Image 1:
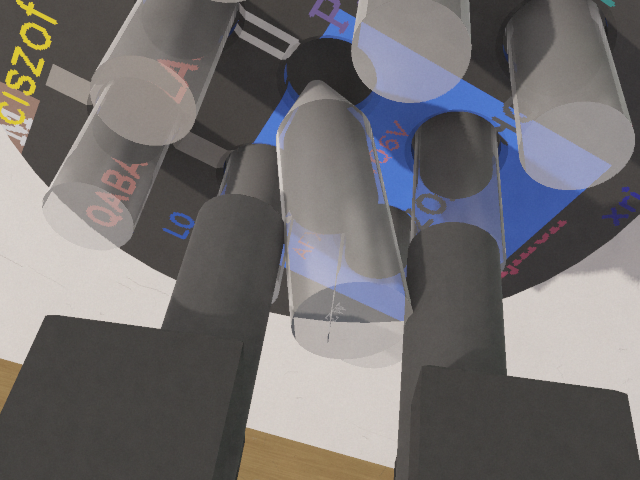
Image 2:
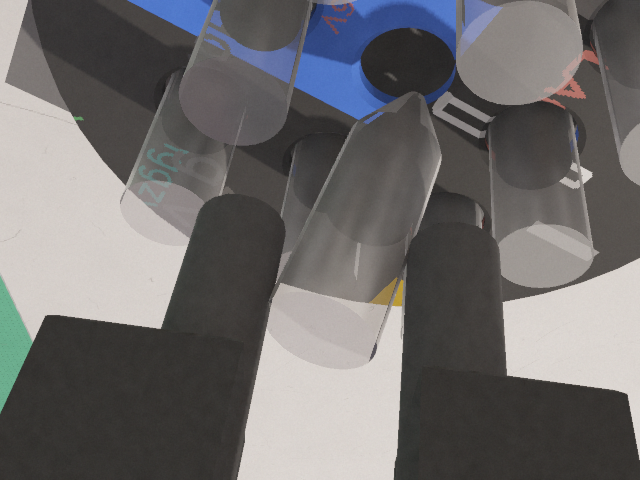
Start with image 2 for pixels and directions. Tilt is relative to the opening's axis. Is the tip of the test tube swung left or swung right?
It's swung right.
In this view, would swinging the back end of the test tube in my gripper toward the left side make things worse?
Yes
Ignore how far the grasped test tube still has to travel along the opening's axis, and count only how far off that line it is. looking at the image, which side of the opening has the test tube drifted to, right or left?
right
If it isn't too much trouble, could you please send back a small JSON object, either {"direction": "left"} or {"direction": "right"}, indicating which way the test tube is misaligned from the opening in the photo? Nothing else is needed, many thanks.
{"direction": "right"}
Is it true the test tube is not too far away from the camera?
No
